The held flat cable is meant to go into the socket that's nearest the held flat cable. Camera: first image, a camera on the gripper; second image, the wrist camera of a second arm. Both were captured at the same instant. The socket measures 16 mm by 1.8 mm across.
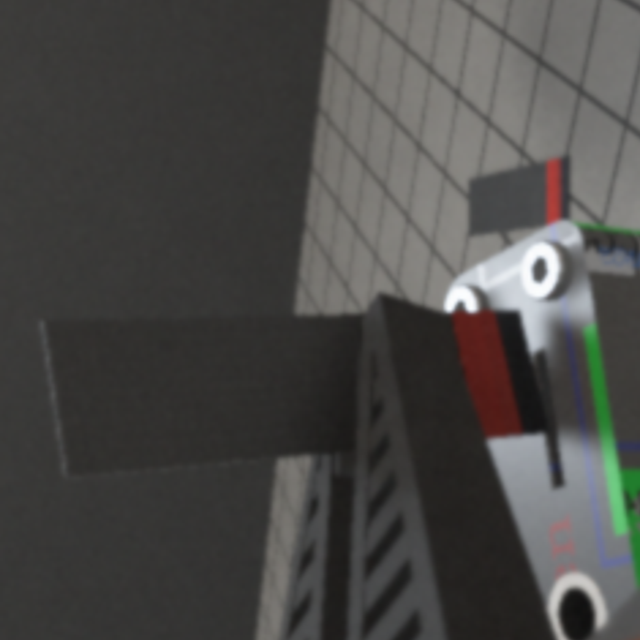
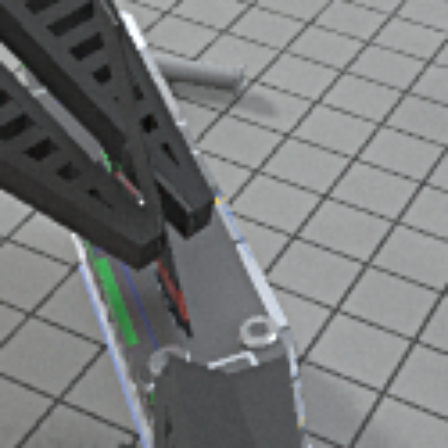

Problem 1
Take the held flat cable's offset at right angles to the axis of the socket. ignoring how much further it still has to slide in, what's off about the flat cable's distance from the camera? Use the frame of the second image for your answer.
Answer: it's too close
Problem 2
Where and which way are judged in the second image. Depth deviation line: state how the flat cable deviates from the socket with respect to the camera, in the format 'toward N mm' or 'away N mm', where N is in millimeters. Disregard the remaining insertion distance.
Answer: toward 5.6 mm
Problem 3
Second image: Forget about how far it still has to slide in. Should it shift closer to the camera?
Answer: No
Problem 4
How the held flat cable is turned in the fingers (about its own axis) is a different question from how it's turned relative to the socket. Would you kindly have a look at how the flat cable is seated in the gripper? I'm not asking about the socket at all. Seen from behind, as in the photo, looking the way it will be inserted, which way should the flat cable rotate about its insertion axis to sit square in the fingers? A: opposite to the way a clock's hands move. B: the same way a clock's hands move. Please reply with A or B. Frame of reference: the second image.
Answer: A
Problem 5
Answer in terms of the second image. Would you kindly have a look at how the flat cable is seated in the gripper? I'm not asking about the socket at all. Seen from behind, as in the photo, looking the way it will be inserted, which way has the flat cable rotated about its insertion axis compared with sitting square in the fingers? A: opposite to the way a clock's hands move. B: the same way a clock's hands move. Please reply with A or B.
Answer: B
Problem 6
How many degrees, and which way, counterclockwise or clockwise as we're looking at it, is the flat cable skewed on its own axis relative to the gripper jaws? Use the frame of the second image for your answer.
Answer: 22 degrees clockwise
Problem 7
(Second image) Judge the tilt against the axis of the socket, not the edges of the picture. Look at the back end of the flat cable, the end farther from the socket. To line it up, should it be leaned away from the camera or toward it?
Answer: Toward it
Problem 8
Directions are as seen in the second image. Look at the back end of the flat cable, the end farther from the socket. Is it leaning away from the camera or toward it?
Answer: Away
